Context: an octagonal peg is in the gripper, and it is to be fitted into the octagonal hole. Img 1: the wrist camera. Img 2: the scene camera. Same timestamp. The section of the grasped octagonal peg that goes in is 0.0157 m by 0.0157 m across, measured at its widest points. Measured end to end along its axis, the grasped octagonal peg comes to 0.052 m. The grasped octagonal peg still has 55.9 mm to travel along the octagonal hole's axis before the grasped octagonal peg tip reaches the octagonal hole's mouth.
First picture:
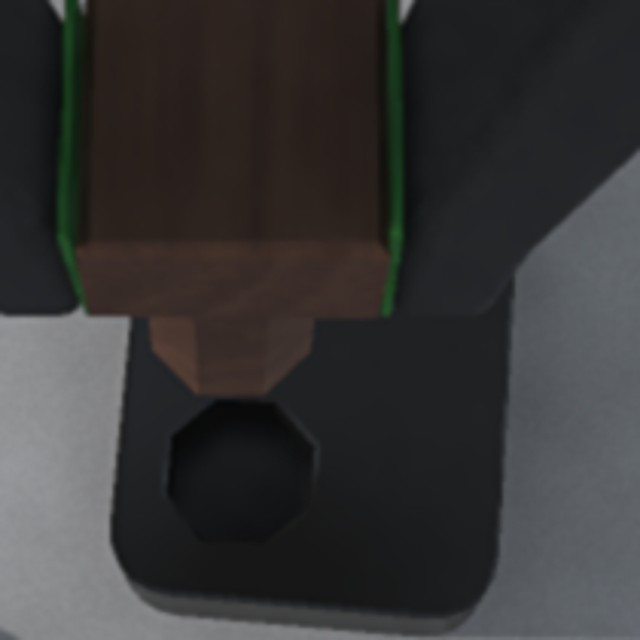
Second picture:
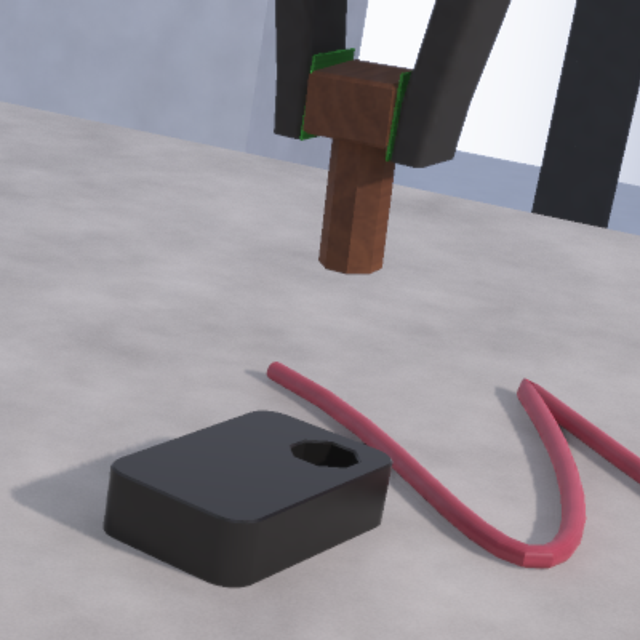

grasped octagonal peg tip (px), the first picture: x=231, y=320
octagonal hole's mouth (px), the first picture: x=240, y=469
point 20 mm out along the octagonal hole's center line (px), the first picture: x=235, y=435
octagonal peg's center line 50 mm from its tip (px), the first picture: x=234, y=120
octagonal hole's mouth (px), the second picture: x=325, y=453
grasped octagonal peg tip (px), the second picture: x=350, y=265
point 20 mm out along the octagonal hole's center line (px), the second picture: x=336, y=387
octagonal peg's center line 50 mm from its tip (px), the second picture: x=372, y=80
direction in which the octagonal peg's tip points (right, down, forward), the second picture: [-0.03, 0.92, 0.39]
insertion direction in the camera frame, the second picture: [-0.08, 0.92, 0.38]
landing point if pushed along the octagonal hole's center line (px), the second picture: x=316, y=456
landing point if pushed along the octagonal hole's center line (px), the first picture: x=244, y=439
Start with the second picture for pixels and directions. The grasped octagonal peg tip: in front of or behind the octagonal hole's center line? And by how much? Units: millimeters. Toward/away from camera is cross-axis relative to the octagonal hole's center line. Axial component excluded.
in front, 3.3 mm
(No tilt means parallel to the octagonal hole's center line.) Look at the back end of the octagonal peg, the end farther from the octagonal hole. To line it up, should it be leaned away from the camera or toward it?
Away
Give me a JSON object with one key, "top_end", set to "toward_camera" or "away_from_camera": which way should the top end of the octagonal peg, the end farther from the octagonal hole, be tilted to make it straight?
{"top_end": "away_from_camera"}
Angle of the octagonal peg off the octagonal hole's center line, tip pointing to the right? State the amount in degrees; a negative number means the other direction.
+3
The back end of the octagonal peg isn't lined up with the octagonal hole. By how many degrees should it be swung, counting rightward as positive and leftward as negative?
+3°
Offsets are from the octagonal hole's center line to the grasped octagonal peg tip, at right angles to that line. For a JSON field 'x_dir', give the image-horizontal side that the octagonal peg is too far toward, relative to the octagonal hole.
left
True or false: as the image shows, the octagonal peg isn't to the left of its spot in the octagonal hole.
False
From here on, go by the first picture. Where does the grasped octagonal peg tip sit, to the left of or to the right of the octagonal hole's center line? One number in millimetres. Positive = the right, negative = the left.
+0.6
